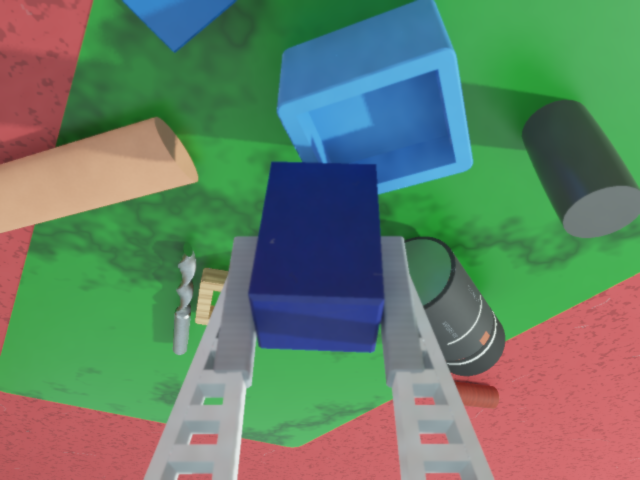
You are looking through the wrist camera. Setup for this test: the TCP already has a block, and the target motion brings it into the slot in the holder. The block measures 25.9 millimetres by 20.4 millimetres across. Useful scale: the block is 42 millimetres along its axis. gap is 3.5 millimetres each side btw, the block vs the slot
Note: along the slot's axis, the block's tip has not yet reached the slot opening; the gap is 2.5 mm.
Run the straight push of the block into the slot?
Not yet. Swing the block's back end 2.5° to the right, pivoting on its tip. Twist it 20.7° anticlockwise, as seen from its back end. Move the block 15 mm to the right and 13 mm nearer to the camera. Then push it straight in.
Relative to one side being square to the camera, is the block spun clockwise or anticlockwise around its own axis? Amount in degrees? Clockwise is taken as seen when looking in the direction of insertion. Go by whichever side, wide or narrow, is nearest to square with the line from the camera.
Anticlockwise, 1.9°
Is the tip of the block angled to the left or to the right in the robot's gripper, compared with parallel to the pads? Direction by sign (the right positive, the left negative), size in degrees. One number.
2.6
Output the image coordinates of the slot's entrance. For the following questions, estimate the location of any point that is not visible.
(379, 140)
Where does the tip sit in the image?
(323, 191)
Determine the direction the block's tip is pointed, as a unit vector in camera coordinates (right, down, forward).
[0.04, -0.75, 0.66]
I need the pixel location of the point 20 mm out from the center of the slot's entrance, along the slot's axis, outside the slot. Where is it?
(388, 197)
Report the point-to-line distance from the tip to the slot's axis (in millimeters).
20 mm
